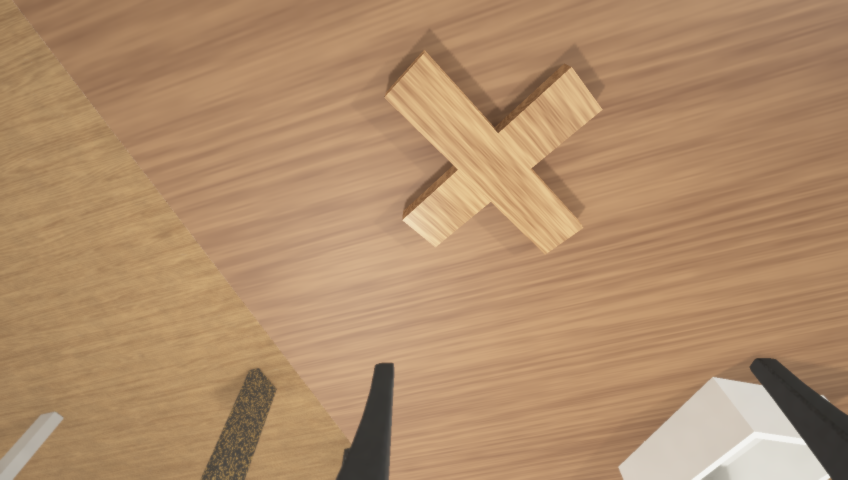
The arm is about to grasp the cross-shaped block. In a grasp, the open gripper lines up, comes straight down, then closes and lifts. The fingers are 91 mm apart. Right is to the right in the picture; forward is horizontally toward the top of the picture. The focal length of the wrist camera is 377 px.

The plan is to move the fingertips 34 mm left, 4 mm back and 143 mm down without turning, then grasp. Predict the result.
A finger hits the cross-shaped block on the way in.

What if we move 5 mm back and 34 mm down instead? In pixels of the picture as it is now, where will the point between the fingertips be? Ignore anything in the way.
(537, 291)

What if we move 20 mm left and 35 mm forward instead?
(514, 252)

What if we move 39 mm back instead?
(546, 446)

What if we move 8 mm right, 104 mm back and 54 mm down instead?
(510, 410)
